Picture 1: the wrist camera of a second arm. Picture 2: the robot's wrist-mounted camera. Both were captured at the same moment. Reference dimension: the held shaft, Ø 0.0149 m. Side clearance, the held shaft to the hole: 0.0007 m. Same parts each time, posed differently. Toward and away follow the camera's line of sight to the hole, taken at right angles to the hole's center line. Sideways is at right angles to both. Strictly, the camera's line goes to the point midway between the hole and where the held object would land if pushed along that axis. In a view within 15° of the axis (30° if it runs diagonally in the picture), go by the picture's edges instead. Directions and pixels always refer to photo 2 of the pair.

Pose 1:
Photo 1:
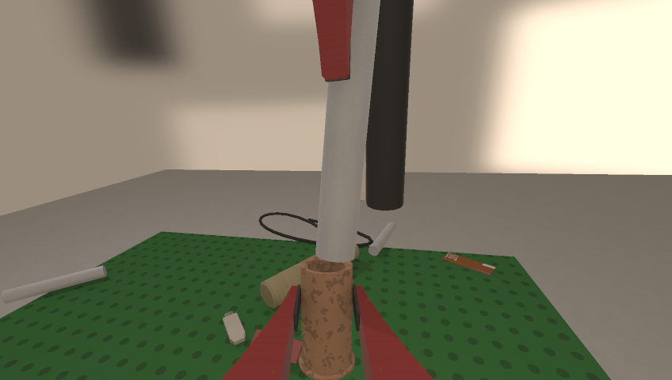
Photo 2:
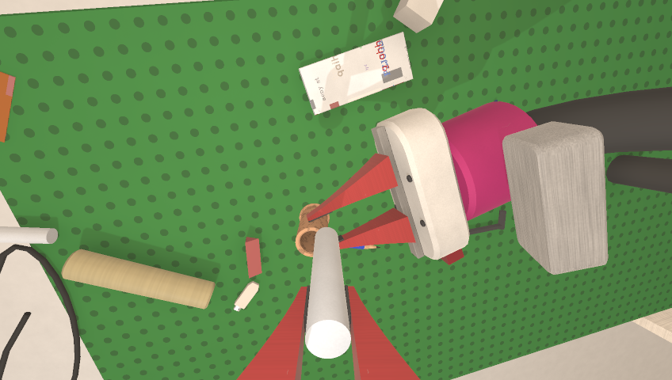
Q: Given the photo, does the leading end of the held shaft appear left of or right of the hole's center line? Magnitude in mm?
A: right, 9.6 mm
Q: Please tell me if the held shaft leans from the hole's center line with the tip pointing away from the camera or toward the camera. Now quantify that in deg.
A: away, 5 degrees

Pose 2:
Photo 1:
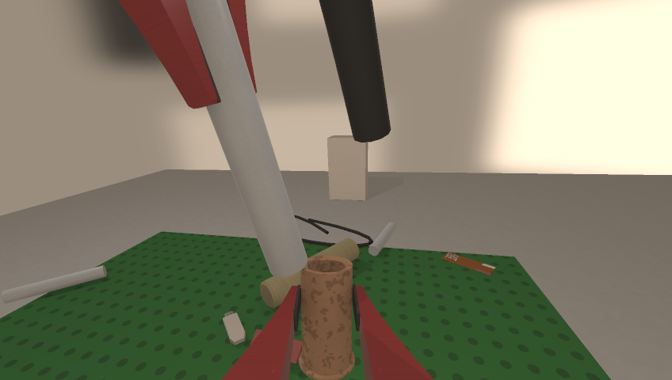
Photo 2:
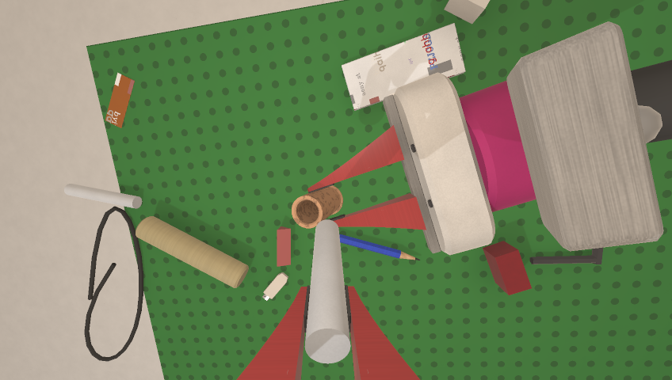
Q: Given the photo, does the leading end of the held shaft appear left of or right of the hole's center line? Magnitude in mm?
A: right, 15.8 mm
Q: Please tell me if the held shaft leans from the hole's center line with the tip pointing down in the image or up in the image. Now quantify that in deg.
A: up, 7 degrees

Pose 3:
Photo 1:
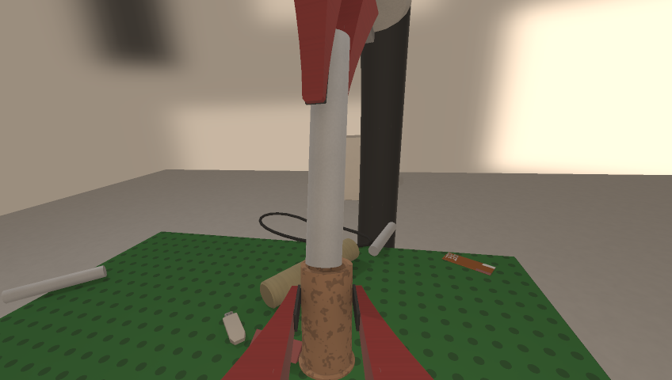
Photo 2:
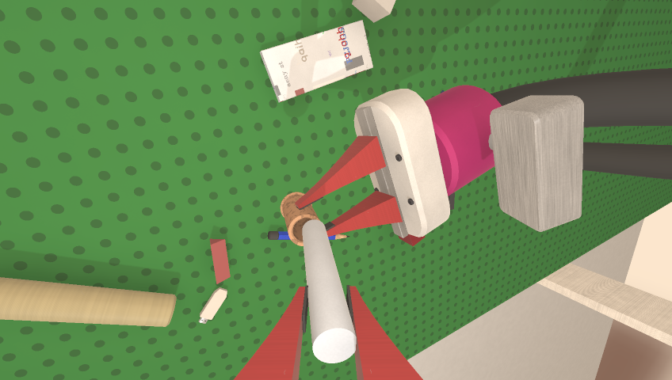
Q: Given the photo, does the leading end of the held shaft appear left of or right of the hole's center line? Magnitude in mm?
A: right, 4.9 mm

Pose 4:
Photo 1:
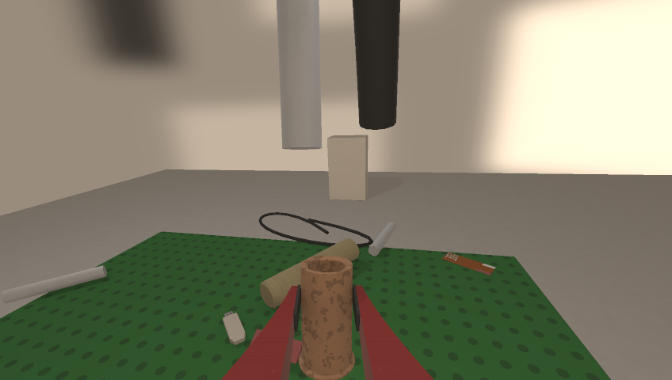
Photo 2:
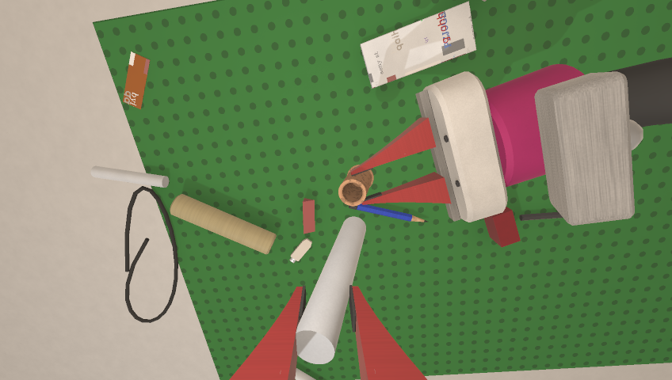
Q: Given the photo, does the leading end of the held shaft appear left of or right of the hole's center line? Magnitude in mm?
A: right, 11.3 mm
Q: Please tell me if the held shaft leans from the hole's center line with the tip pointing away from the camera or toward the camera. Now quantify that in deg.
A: toward, 1 degree
